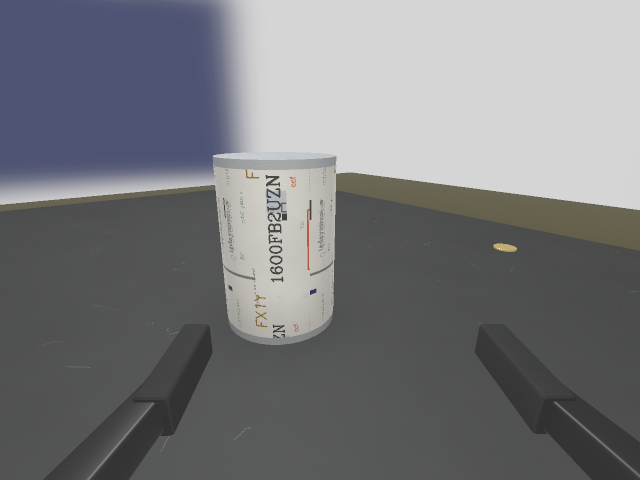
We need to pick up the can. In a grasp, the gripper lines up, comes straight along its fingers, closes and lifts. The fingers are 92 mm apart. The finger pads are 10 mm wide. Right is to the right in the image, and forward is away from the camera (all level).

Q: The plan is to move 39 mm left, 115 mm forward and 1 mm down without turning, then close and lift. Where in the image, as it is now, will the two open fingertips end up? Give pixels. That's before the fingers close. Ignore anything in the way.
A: [209, 238] and [342, 238]

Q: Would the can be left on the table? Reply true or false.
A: false
